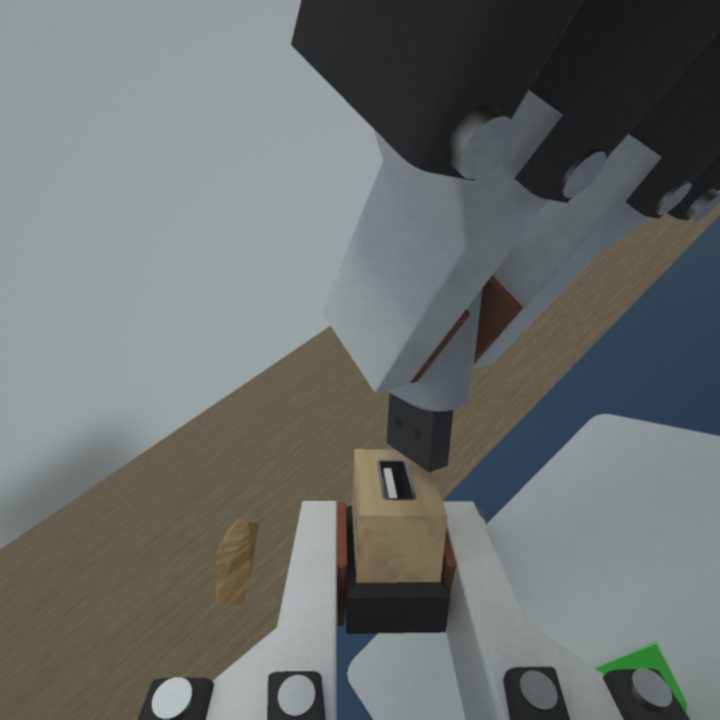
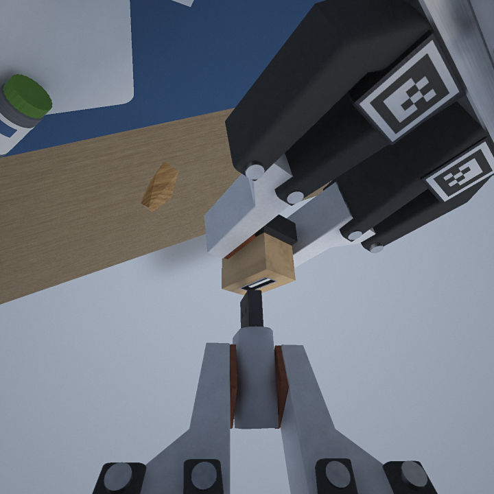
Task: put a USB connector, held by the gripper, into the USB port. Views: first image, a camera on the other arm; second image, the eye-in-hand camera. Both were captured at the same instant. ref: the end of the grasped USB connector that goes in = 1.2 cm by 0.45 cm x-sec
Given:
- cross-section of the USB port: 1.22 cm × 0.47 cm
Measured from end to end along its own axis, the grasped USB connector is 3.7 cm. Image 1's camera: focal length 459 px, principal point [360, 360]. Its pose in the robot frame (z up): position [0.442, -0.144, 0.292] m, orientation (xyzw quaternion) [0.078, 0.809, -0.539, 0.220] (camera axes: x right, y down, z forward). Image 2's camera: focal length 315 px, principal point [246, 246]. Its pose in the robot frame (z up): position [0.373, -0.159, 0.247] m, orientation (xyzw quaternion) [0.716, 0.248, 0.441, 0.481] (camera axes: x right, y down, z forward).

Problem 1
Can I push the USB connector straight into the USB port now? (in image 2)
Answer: Not yet. Roll the USB connector 30 degrees clockwise, as seen from its tail end. Shift the USB connector 3 mm to the right and 2 mm further from the camera. Then push it straight in.

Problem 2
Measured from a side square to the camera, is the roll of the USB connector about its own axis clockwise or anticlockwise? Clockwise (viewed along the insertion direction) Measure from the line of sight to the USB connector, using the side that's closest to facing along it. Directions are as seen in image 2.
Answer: Clockwise

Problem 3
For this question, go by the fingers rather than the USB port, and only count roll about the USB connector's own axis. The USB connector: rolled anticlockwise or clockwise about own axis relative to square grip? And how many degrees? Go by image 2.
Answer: Clockwise, 7 degrees
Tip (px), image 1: [415, 454]
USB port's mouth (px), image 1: [395, 478]
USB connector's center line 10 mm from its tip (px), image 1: [419, 402]
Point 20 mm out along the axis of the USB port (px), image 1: [402, 373]
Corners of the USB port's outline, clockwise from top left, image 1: [379, 461], [403, 461], [413, 498], [385, 498]
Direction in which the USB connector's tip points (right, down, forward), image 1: [-0.03, 0.95, 0.30]
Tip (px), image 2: [250, 295]
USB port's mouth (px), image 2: [257, 284]
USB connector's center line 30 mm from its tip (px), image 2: [254, 397]
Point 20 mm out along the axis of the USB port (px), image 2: [260, 345]
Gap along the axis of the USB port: 5 mm
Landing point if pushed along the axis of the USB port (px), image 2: [249, 282]
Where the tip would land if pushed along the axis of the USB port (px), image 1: [413, 477]
